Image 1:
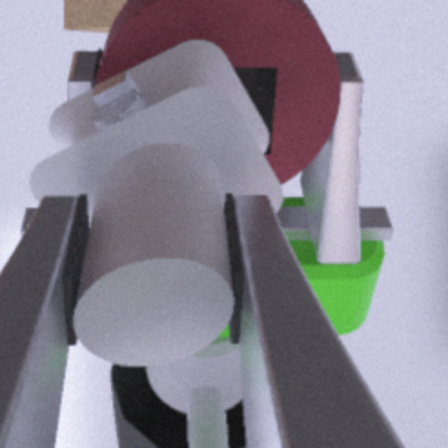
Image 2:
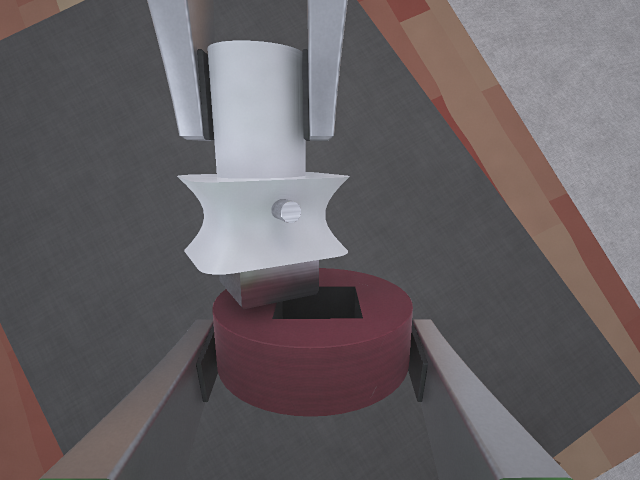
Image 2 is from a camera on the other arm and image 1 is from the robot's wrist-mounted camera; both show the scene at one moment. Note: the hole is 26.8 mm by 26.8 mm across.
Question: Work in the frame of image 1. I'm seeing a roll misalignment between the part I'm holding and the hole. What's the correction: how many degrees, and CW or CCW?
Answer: 29° CW
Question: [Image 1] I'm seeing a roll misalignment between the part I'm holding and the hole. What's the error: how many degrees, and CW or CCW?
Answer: 29° CCW
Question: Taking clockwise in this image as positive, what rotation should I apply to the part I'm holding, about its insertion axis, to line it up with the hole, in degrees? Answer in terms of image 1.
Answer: +29°
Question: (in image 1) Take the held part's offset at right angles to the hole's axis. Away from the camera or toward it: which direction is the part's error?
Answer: Toward the camera.
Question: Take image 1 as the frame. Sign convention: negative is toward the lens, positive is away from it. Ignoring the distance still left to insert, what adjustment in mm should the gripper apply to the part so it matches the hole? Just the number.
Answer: 4.3
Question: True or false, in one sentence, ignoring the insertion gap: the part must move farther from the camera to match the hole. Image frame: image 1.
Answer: True, it must move farther from the camera.
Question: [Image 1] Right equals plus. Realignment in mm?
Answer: 16.8 mm
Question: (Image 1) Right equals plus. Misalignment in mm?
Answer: -16.8 mm
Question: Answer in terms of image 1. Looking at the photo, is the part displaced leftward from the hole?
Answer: Yes
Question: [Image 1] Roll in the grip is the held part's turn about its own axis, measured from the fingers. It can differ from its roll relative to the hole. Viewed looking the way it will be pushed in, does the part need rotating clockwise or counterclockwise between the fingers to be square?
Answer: clockwise
